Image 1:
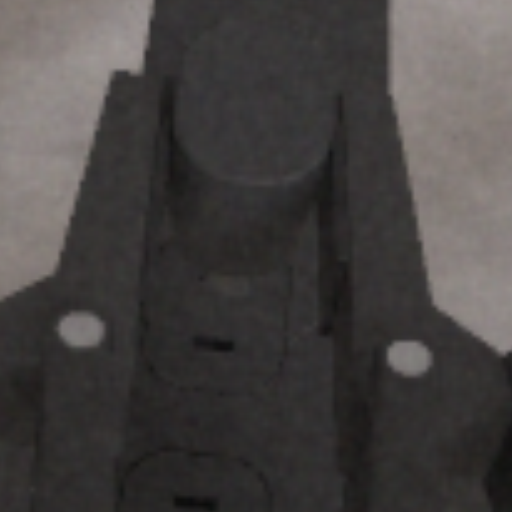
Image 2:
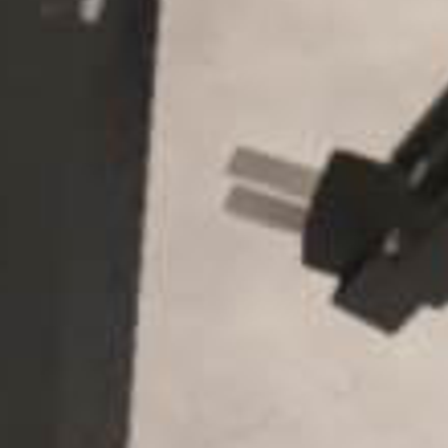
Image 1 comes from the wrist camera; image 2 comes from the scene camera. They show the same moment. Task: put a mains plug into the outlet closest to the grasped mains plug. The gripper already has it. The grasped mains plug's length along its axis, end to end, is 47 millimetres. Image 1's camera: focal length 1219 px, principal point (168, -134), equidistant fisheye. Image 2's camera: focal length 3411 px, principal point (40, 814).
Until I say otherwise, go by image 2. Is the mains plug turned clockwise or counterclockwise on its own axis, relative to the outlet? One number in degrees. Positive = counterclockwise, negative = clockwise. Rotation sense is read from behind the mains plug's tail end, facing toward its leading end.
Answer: 1.7
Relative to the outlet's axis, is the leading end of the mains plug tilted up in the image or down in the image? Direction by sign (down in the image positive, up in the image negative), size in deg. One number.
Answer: 0.5
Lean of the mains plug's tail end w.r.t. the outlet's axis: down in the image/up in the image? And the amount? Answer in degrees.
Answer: 0.5° up
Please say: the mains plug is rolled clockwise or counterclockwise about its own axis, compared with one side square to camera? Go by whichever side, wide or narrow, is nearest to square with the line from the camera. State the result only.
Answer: clockwise
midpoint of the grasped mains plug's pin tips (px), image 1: (228, 254)
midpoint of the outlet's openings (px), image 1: (217, 310)
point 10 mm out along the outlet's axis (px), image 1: (222, 286)
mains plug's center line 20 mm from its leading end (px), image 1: (238, 195)
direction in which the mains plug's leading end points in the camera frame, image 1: [-0.03, 0.68, 0.73]
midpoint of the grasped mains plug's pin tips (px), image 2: (229, 178)
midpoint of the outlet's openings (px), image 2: (121, 142)
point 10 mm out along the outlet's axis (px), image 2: (169, 158)
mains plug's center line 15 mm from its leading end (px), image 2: (303, 202)
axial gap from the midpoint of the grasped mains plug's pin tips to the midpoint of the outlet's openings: 22 mm
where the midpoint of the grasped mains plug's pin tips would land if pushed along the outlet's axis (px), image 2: (121, 143)
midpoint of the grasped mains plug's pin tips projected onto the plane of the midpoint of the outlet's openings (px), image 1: (218, 309)
